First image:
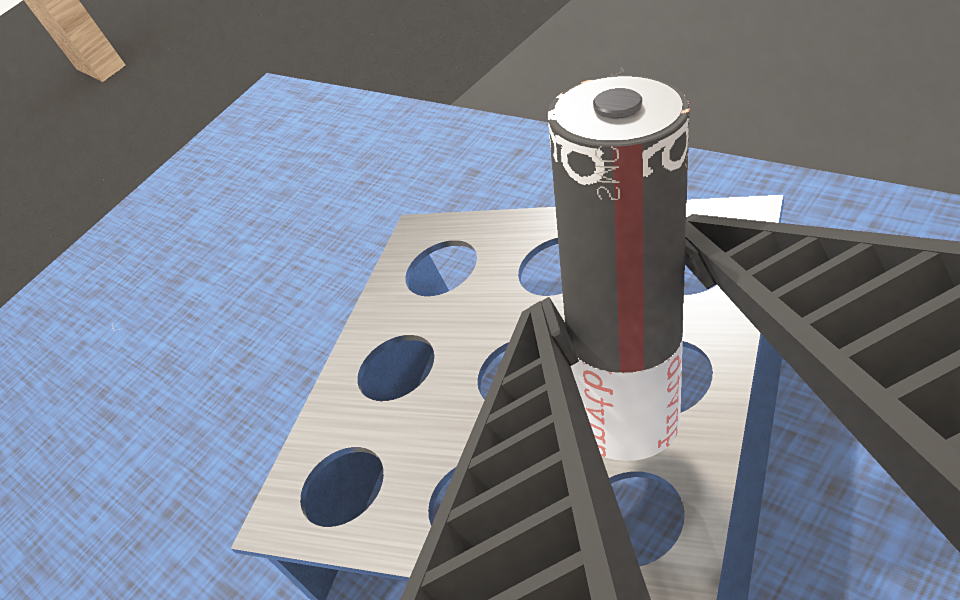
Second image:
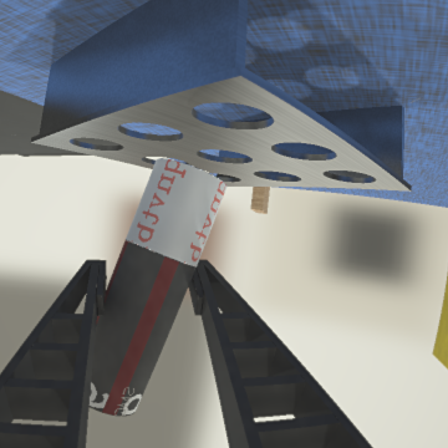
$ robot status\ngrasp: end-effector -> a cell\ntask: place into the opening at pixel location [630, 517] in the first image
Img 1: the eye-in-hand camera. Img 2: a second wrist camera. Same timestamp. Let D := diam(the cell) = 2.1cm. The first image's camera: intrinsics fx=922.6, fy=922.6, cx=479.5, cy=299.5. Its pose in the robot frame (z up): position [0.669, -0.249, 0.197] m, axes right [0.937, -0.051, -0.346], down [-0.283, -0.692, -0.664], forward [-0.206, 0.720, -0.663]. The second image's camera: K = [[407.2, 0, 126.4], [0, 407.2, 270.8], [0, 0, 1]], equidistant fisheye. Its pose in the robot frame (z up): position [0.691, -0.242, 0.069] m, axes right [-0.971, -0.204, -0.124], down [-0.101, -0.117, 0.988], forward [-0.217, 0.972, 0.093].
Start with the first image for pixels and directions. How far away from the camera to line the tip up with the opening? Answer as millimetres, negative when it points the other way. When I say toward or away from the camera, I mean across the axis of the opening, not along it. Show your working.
The first image: tip at [626, 420], opening at [630, 517]
The second image: tip at [191, 172], opening at [232, 117]
Let g be the gap along the axis, d the offset away from the first image's camera, and s the offset to the right in the first image
s ≈ 7.1 mm
In the first image it looks 17.3 mm out along the axis: 0.54 g + 0.84 d - 0.03 s = 17.3
In the second image it looks 16.6 mm out along the axis: 0.95 g + 0.3 d - 0.08 s = 16.6
Solving: g = 14.4 mm, d = 11.6 mm
=> -11.6

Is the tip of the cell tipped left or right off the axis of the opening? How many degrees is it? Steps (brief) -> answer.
Tip at [626, 420]
50 mm back along its center line: [620, 215]
If it were straight, that would be at [551, 242]
The difference has a component of 74.4 px right
At about 6.18 px/mm, that's 74.4 / 6.18 = 12.0 mm
Its rear end leans asin(12.0 / 50) = 14° that way, so its tip points left
=> 14 degrees left

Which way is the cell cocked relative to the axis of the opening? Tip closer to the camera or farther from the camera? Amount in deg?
1 degree closer

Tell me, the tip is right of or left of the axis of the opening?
right
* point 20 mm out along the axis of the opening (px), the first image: [604, 463]
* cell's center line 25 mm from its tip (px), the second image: [159, 256]
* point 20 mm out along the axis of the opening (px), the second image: [225, 192]
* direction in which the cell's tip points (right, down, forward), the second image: [0.36, -0.93, -0.10]
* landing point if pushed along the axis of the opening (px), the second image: [197, 123]
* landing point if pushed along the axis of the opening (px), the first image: [642, 460]

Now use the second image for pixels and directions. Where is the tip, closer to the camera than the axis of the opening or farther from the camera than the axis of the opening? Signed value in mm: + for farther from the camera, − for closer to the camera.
9.8
